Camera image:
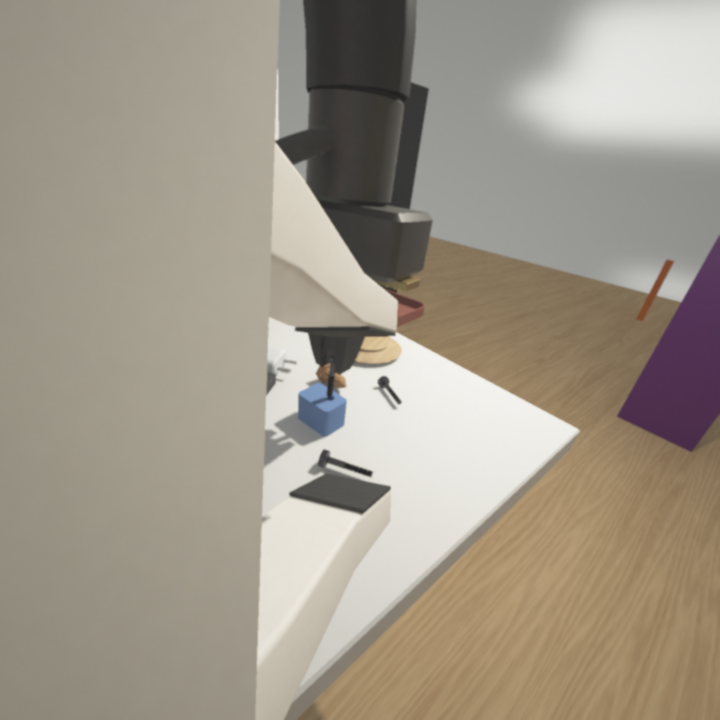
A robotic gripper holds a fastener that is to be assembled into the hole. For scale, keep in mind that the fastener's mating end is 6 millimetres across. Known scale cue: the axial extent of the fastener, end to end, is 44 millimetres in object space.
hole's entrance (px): (329, 397)
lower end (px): (329, 395)
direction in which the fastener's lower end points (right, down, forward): [-0.14, 0.85, 0.51]
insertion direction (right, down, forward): [-0.10, 0.87, 0.48]
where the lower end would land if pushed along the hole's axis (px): (329, 397)

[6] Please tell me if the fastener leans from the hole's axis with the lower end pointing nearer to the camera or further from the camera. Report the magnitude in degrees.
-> 2.1 deg further

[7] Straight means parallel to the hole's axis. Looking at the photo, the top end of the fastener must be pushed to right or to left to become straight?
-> left

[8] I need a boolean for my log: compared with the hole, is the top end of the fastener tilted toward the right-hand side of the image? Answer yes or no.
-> yes

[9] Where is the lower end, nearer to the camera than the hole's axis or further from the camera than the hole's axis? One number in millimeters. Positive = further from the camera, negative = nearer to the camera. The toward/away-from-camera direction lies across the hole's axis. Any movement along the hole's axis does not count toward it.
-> 0
